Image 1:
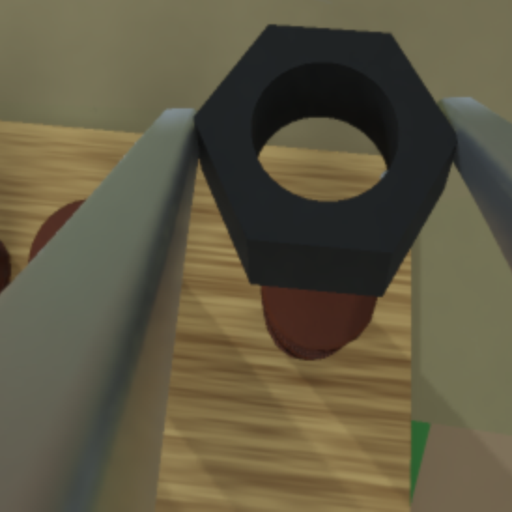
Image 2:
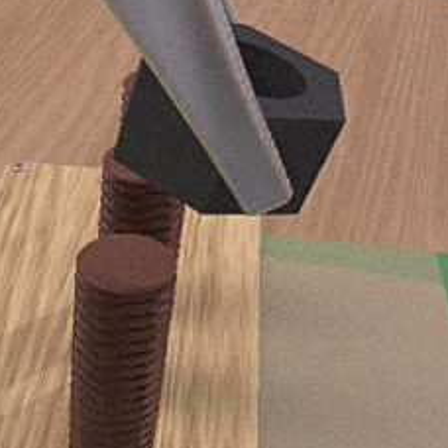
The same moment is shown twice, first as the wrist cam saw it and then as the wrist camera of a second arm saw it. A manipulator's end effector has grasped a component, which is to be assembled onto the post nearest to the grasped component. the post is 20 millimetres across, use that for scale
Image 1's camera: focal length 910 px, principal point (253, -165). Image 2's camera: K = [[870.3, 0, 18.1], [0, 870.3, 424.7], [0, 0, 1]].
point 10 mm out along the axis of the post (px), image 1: (322, 276)
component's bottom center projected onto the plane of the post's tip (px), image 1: (316, 203)
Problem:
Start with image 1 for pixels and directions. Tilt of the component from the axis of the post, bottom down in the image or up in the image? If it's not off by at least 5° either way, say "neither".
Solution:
down
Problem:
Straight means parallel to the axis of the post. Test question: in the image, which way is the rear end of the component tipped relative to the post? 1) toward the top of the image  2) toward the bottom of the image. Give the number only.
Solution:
1
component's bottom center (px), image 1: (321, 180)
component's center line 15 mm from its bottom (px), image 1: (324, 134)
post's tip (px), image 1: (319, 283)
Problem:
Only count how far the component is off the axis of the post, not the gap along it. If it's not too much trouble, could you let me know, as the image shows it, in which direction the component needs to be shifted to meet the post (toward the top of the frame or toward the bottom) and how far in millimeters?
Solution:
Toward the bottom of the frame, 12.3 mm
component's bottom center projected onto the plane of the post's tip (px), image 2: (191, 262)
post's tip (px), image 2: (126, 260)
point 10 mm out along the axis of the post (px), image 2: (130, 214)
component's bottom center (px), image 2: (206, 161)
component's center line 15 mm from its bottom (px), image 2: (240, 78)
